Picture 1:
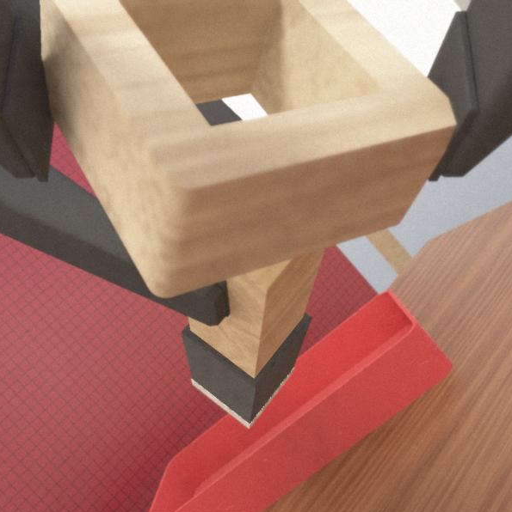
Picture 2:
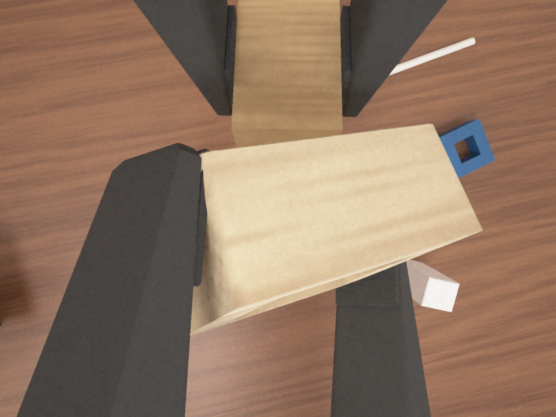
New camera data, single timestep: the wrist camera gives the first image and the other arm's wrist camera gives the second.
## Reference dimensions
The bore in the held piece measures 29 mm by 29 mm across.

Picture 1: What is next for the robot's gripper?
Tilt the held piece's tail end 11.8° left and 15.8° toward the camera, pivoting on its leading end. Twist it 24.1° counterclockwise, as seen from its tail end. Move the held piece 6.3 mm right and 3.1 mm toward the camera. Then push it straight on.
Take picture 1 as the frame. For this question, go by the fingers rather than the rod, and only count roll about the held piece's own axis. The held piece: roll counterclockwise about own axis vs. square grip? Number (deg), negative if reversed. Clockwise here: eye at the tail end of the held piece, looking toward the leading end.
30.0
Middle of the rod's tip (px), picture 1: [255, 210]
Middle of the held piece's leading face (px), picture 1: [221, 158]
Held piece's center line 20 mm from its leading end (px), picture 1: [248, 54]
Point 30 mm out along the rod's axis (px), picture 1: [262, 105]
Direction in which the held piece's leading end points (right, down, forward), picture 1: [-0.18, 0.57, 0.80]
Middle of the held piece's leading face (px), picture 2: [279, 191]
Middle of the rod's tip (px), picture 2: [286, 151]
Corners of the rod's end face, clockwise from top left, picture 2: [231, 128], [342, 129], [330, 168], [242, 167]
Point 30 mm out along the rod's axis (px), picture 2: [284, 281]
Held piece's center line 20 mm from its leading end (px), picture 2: [312, 283]
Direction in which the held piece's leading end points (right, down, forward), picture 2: [-0.32, -0.92, 0.24]
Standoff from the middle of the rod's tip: 12.1 mm
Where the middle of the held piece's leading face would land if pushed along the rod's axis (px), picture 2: [280, 138]
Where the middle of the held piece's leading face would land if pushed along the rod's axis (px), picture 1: [222, 195]
